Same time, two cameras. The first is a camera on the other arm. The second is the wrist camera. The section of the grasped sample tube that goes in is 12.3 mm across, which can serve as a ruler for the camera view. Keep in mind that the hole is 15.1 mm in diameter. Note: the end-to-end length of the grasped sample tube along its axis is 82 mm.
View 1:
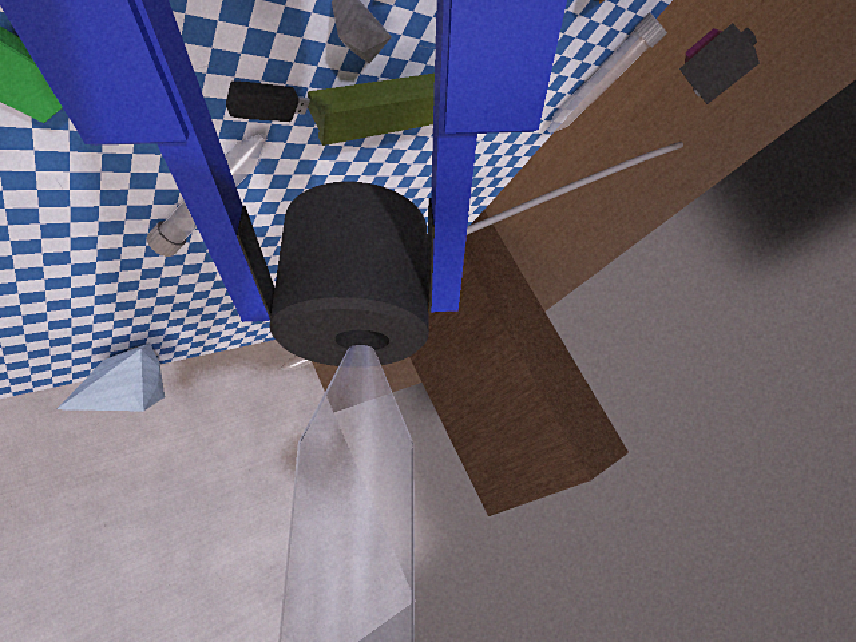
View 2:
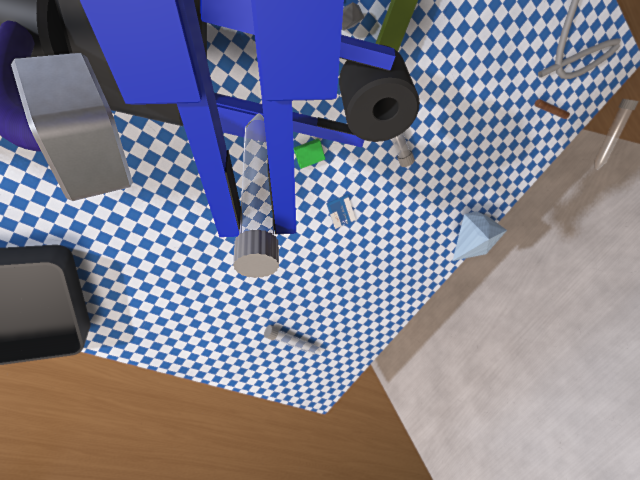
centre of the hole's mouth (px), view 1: x=362, y=342
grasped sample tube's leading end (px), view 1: x=361, y=350
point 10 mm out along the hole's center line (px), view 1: x=360, y=376
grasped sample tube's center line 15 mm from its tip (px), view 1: x=355, y=484
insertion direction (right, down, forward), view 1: [-0.01, -0.90, 0.44]
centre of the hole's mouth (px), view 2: x=385, y=109
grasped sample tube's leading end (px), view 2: x=259, y=116
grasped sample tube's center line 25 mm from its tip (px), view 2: x=258, y=152
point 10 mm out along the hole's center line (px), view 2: x=389, y=120
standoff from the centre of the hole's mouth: 34 mm
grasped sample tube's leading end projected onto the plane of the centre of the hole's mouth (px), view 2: x=259, y=76
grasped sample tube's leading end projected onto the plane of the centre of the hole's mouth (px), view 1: x=371, y=139

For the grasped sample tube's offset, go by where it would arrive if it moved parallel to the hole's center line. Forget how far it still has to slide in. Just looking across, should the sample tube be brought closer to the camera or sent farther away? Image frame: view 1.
farther away

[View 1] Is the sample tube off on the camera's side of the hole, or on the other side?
the camera's side

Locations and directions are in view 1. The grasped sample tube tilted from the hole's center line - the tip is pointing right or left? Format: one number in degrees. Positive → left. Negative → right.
0
